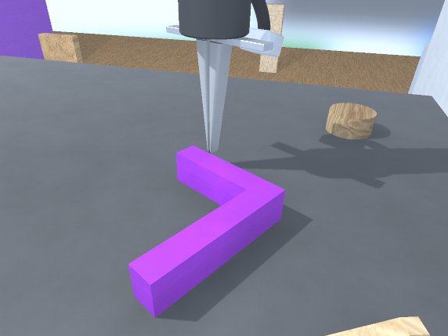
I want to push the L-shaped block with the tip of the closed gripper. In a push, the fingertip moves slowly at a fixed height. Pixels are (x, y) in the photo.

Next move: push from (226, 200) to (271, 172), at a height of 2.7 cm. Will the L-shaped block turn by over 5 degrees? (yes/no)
no
